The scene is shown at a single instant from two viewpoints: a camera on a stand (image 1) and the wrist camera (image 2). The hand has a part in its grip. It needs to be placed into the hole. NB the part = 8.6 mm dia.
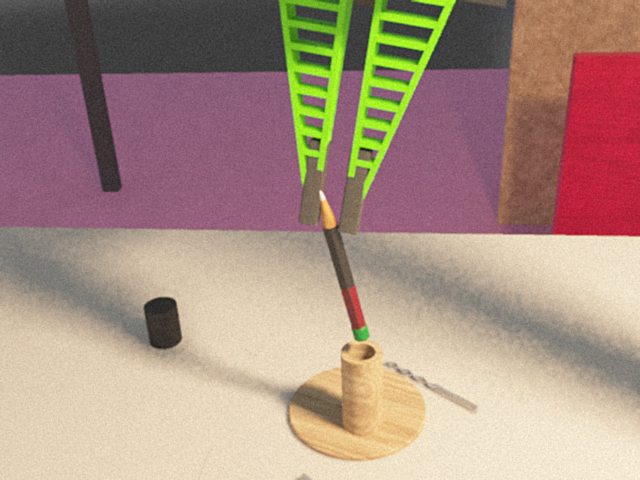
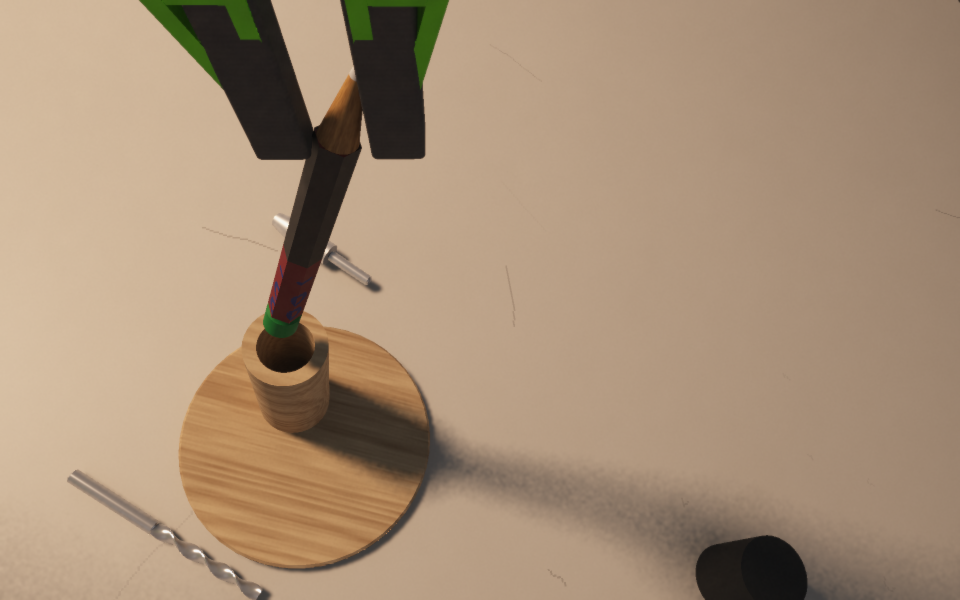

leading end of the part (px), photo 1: (362,338)
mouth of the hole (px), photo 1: (361,351)
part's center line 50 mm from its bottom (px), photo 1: (339,258)
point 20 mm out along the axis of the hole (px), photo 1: (361,320)
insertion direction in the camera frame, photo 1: [0.04, 0.89, 0.46]
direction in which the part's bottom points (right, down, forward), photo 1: [0.25, 0.84, 0.48]
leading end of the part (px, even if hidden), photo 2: (280,324)
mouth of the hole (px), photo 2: (285,346)
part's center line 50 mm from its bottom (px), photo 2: (317,206)
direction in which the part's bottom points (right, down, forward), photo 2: [-0.38, 0.49, 0.78]
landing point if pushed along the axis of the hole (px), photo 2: (282,339)
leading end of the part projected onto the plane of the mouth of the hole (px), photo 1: (362,354)
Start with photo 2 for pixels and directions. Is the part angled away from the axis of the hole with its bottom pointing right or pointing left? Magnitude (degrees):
left, 12°
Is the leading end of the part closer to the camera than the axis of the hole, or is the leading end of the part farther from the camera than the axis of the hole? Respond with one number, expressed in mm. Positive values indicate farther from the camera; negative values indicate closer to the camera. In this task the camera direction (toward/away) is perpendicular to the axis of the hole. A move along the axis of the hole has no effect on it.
1.9
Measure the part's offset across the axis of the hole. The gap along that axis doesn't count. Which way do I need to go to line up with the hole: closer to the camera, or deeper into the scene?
Closer to the camera.
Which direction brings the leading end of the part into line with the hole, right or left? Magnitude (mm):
right, 0.5 mm
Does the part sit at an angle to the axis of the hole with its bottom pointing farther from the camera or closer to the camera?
closer
